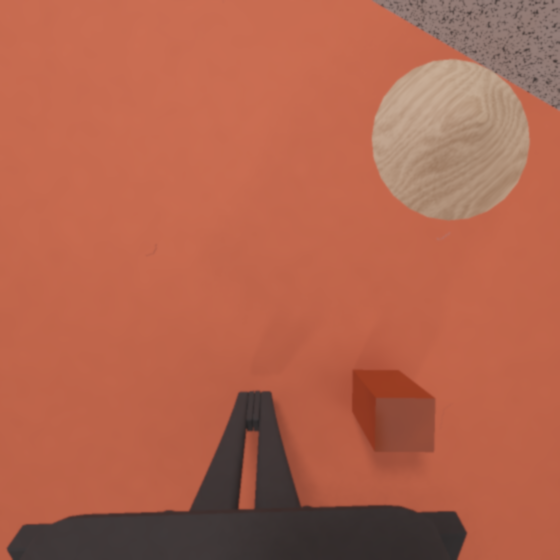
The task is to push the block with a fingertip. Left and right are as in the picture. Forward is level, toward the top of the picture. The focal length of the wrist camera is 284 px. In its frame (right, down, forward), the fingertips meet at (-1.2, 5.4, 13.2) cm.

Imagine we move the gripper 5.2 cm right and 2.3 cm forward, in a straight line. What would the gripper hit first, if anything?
The block

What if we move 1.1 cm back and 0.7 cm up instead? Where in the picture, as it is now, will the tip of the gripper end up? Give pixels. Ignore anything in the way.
(254, 426)

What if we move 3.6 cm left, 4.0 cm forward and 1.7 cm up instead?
(163, 315)

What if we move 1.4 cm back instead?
(255, 426)
